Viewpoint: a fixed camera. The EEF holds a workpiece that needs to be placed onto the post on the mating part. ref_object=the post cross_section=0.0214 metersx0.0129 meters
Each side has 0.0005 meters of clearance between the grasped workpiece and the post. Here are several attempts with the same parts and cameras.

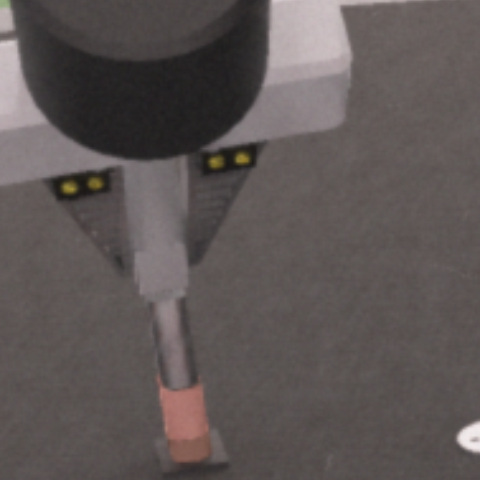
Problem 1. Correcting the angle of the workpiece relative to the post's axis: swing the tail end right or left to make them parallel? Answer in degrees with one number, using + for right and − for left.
0.0

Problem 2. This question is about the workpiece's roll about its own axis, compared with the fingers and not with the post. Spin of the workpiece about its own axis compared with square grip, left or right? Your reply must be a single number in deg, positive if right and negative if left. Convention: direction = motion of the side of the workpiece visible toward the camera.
0.0

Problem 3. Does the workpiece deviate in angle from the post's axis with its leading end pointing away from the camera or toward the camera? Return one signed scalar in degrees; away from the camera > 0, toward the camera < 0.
0.0

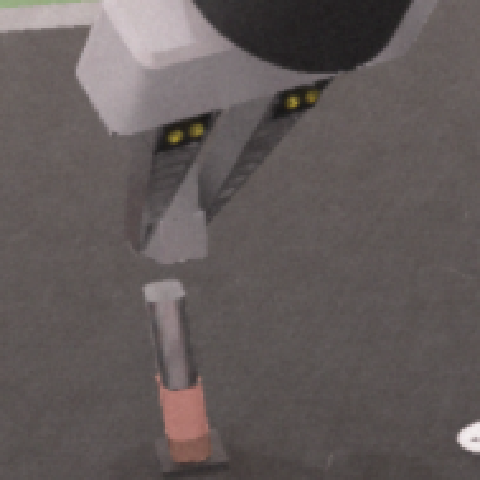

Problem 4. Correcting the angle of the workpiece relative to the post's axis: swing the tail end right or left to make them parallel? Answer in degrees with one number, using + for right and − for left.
-5.2

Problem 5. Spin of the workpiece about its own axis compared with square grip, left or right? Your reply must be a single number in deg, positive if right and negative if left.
-6.9

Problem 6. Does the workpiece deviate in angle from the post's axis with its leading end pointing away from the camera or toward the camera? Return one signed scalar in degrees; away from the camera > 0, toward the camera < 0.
-0.3

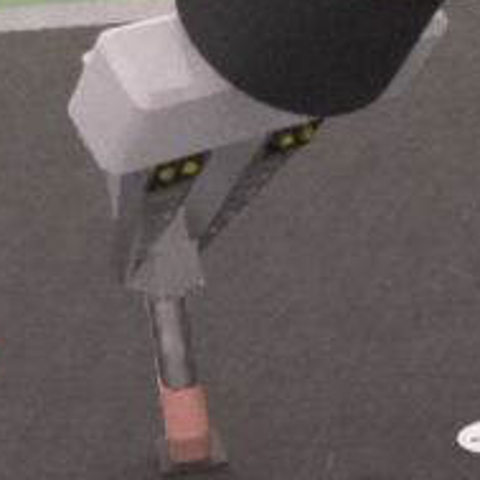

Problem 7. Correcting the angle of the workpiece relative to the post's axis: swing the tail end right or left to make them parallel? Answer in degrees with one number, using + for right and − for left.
1.7

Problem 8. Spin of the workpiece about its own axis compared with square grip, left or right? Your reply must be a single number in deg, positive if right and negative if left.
0.1

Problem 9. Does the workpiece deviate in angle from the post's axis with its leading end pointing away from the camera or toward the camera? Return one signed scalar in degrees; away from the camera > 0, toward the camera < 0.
2.3

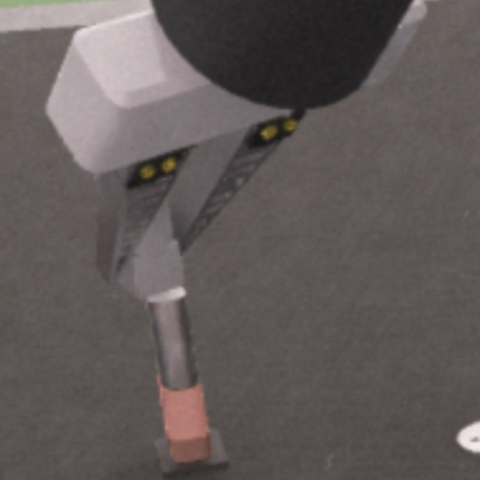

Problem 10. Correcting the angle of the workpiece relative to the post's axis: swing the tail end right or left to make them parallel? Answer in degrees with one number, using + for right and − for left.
1.0

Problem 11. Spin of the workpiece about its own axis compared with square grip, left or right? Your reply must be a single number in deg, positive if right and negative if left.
-13.0

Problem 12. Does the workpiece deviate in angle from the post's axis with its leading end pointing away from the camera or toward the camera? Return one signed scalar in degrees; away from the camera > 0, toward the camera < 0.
5.4

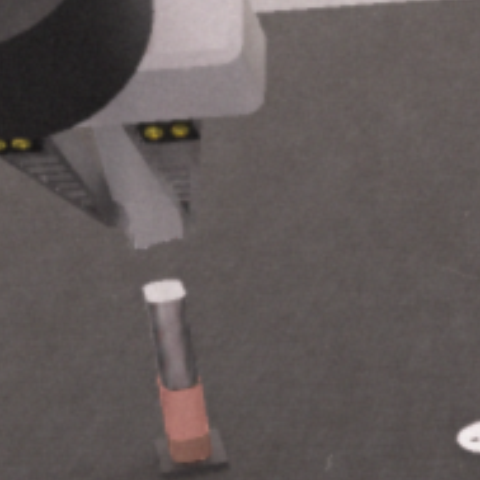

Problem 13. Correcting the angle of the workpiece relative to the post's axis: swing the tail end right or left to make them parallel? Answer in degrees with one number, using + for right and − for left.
5.5

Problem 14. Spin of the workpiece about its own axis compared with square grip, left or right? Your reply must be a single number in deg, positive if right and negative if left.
23.0

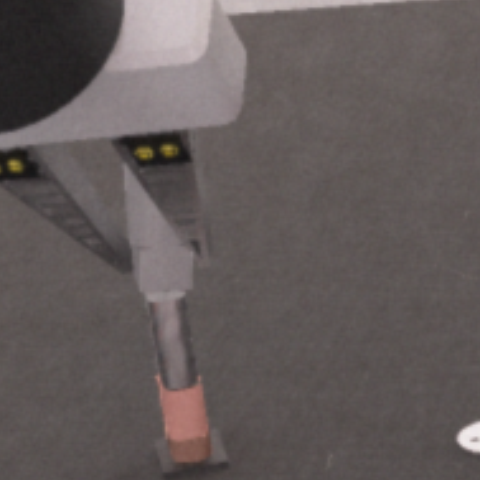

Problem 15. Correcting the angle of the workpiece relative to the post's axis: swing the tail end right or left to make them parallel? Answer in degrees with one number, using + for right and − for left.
-6.2

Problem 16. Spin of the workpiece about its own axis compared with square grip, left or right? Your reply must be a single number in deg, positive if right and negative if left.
26.0

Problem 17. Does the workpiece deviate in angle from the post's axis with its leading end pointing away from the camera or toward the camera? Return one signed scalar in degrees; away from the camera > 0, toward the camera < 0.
0.9

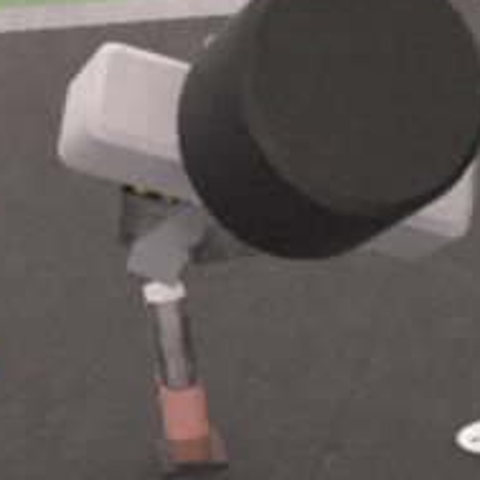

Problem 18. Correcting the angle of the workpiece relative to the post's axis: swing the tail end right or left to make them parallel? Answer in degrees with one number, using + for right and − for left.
-26.7

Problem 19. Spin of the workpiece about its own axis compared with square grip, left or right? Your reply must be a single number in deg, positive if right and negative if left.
-18.9

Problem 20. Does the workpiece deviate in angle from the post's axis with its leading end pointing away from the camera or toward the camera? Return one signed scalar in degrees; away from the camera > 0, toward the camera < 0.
12.7

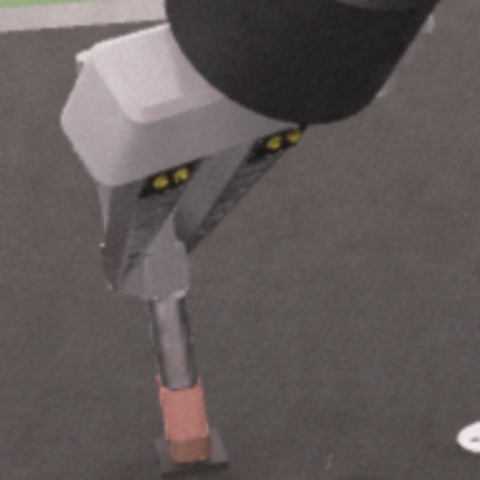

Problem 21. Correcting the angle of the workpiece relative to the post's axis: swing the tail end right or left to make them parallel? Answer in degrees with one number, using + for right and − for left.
-0.3

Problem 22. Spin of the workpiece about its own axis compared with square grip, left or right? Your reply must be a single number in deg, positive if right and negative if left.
0.0

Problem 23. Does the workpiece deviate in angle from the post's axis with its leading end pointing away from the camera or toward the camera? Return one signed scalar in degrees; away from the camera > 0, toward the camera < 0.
-0.3
